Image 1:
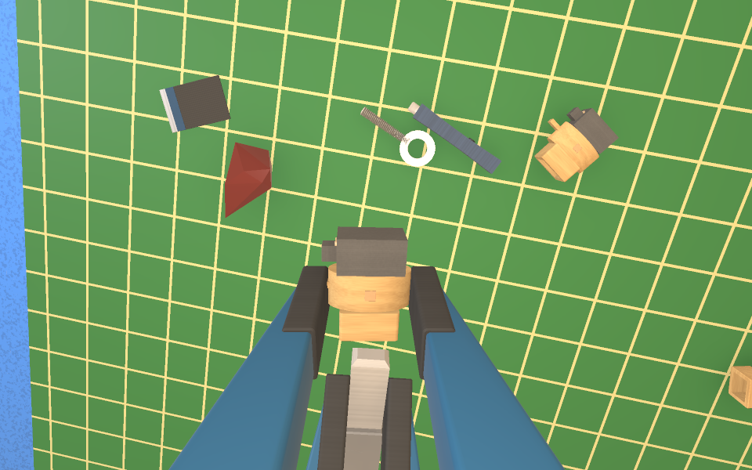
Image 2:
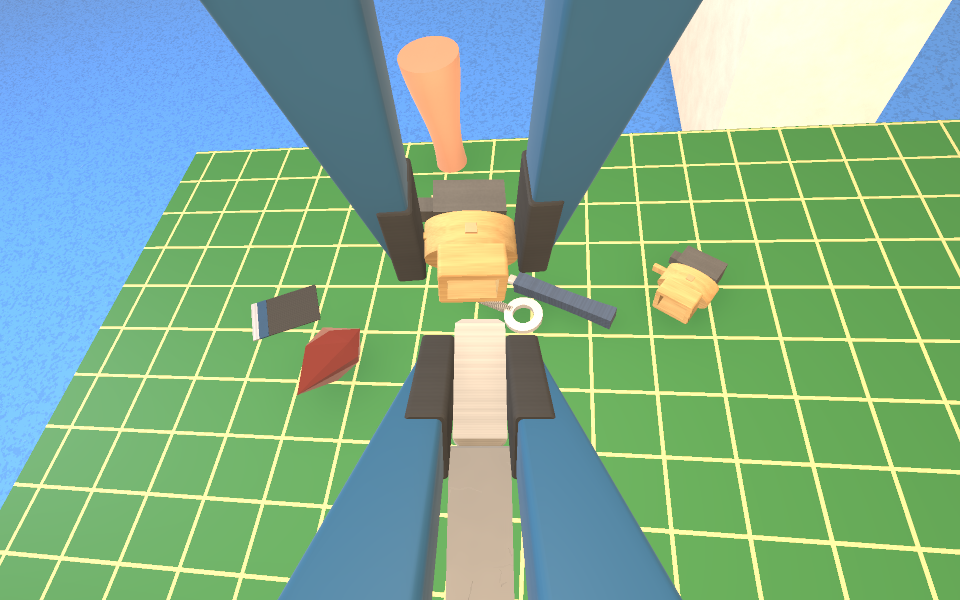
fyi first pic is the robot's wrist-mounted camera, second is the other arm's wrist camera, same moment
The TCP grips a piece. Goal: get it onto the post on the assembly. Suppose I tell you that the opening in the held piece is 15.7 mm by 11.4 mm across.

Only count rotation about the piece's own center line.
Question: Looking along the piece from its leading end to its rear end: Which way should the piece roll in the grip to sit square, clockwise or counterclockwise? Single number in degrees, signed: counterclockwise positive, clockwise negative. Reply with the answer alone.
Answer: +3
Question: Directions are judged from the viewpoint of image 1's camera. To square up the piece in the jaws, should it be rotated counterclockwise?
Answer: No
